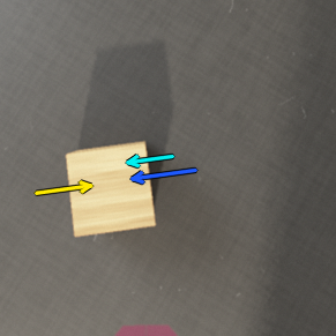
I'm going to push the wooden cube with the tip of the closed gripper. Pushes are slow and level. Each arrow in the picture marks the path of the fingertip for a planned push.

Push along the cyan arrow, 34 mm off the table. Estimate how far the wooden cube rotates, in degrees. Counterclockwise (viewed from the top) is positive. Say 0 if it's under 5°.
15
